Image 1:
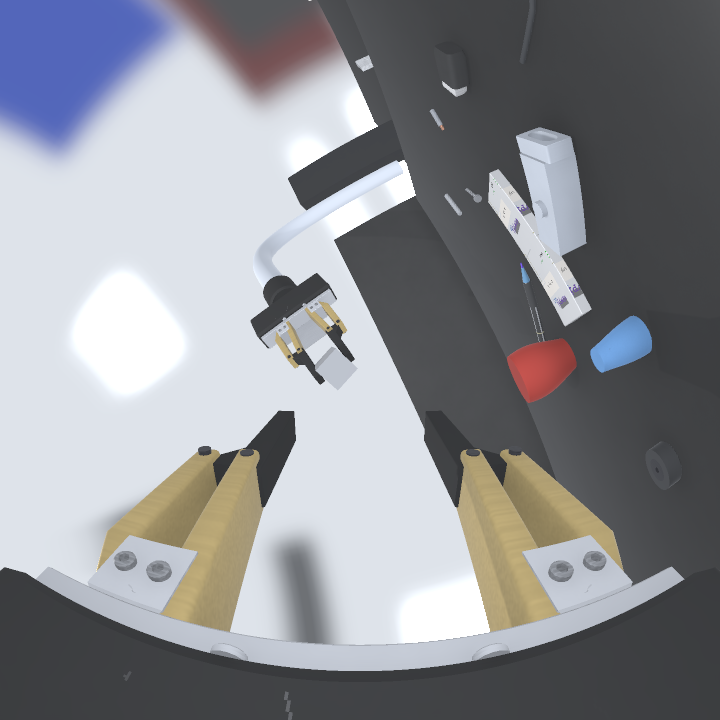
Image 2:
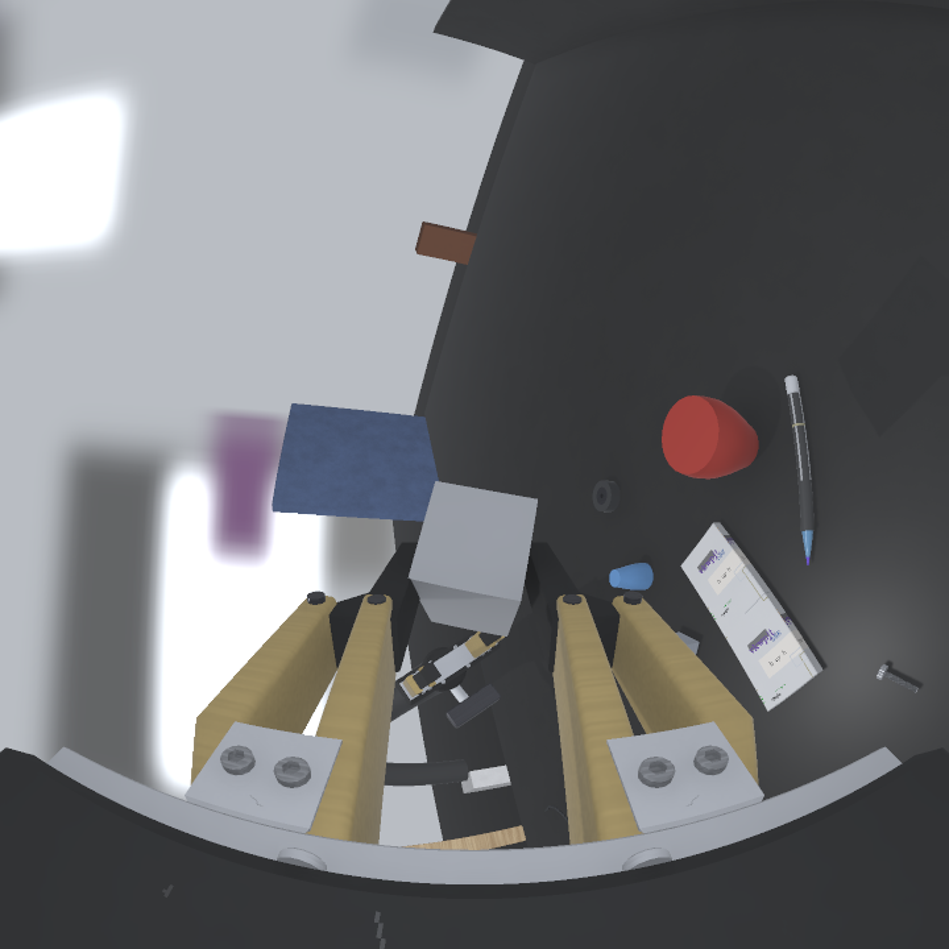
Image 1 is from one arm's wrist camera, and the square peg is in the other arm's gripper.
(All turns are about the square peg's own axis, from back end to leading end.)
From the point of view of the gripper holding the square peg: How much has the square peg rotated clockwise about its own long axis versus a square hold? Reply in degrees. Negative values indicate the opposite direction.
+12

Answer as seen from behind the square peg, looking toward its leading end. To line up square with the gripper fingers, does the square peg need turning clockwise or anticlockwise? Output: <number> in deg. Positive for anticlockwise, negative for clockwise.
+12

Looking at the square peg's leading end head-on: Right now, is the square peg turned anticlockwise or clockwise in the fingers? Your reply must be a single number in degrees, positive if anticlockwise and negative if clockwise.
+12

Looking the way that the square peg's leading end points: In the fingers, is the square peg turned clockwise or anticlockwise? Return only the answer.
Clockwise
